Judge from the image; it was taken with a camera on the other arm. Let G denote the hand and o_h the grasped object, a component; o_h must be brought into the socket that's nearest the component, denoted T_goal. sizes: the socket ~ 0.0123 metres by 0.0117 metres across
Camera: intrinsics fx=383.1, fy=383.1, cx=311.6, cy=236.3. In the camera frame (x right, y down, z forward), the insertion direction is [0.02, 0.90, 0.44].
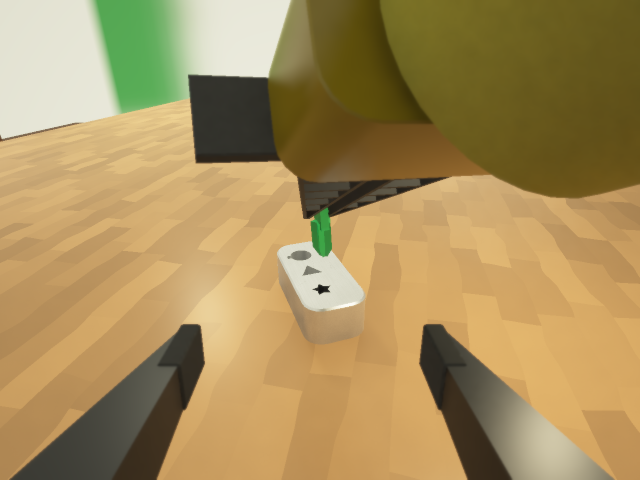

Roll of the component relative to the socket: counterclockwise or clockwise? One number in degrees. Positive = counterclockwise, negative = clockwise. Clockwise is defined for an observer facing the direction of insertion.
-1
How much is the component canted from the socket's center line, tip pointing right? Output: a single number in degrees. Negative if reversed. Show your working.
Tip at [324, 255]
20 mm back along its center line: [321, 225]
If it were straight, that would be at [323, 224]
The difference has a component of 2.0 px left
At about 1.78 px/mm, that's 2.0 / 1.78 = 1.1 mm
Its upper end leans asin(1.1 / 20) = 3° that way, so its tip points right
So: 3
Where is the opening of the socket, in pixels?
[322, 289]
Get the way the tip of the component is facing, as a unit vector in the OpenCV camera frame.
[0.08, 0.85, 0.51]
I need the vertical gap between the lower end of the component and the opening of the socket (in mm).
24.7 mm
